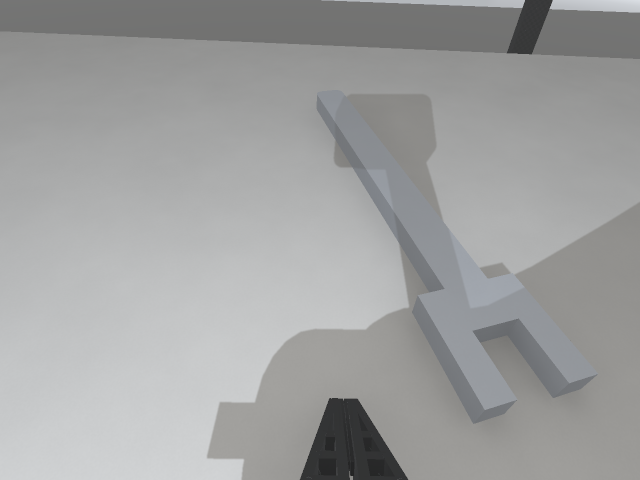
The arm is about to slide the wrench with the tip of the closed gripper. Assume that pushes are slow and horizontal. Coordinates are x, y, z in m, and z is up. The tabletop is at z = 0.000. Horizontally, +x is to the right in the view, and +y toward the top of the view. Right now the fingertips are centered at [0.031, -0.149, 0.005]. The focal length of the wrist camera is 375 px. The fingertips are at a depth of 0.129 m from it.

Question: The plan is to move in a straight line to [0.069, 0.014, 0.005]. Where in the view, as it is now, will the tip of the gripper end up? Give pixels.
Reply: [388, 152]

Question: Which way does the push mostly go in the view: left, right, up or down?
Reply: up

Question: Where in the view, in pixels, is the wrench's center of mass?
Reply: [399, 201]

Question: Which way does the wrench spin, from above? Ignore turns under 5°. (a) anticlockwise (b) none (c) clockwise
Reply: c

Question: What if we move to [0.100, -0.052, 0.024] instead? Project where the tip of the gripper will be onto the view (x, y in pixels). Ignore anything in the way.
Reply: [474, 191]

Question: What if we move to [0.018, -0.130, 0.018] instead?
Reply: [305, 335]
